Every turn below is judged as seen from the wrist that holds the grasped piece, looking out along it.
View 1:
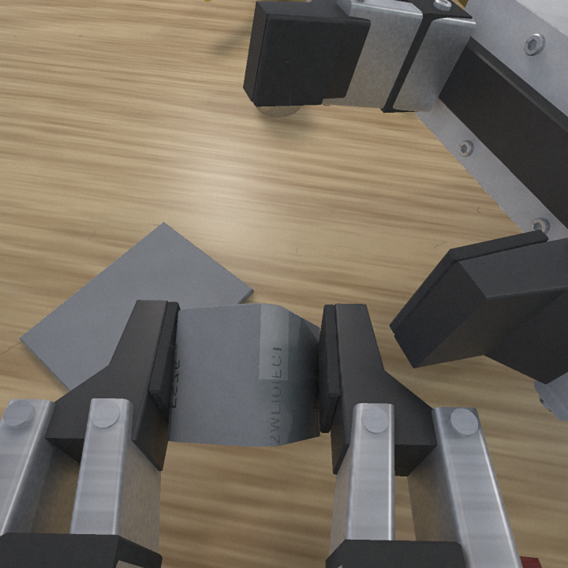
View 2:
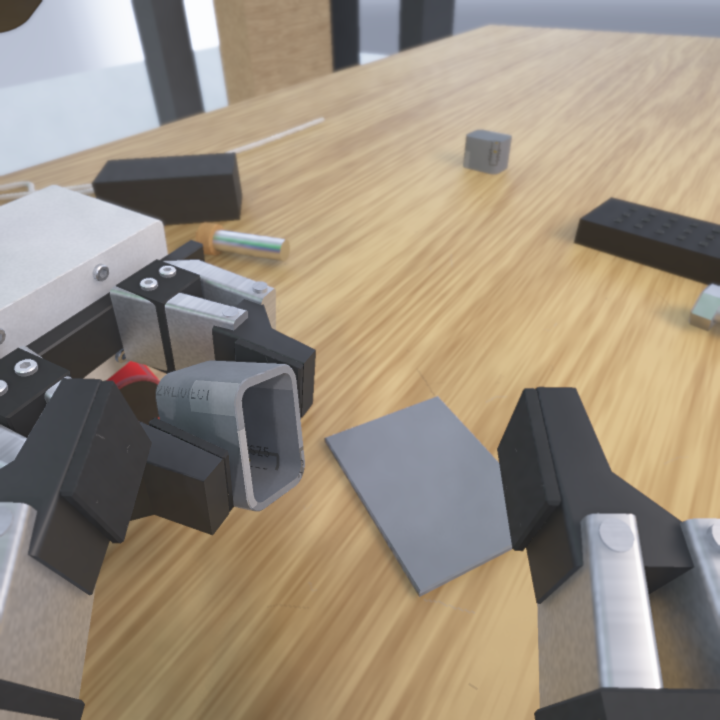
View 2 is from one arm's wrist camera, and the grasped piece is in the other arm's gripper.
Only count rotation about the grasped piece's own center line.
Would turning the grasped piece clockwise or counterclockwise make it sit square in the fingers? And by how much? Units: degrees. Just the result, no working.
22° clockwise
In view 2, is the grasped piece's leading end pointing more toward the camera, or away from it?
Toward
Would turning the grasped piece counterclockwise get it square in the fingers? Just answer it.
No
